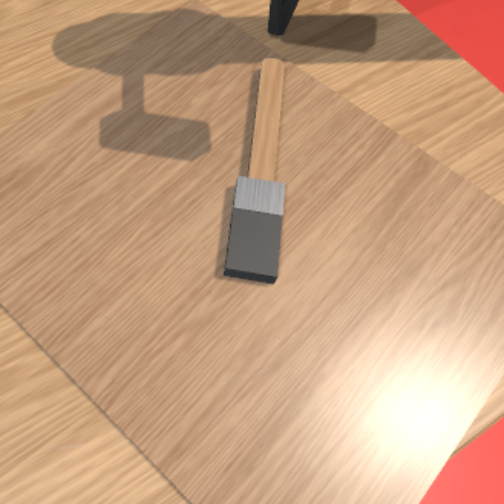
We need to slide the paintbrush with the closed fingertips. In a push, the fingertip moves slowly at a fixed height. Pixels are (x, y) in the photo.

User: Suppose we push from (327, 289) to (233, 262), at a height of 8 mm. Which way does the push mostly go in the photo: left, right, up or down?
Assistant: left

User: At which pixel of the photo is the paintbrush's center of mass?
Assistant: (260, 173)

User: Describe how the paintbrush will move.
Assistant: It slides, and turns clockwise by about 15° (seen from above).
